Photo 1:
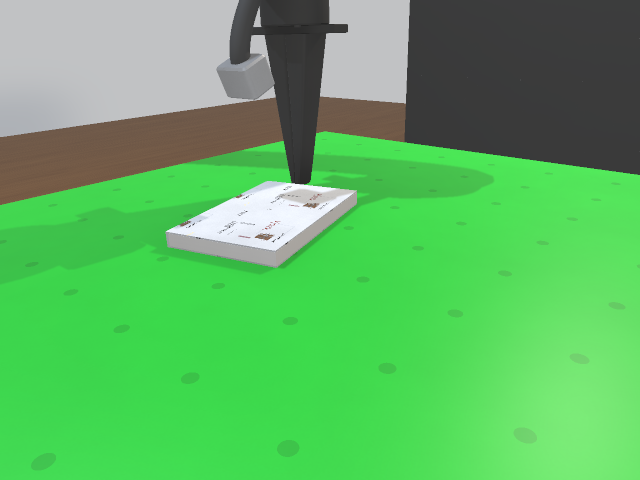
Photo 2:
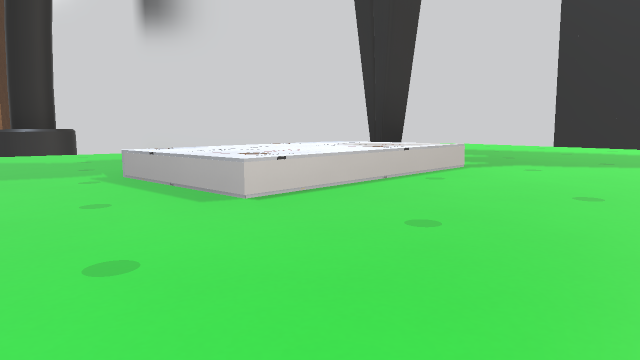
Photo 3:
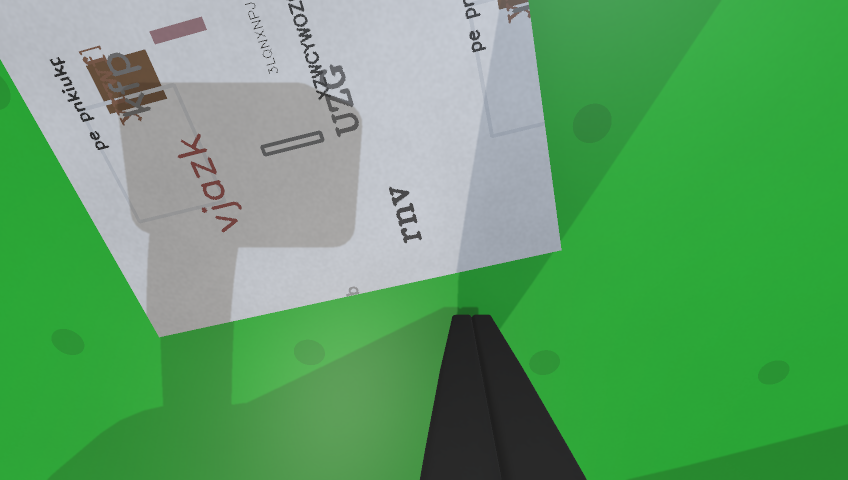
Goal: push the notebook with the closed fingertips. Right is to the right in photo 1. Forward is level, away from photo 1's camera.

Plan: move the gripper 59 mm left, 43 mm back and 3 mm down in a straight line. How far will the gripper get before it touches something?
About 13 mm
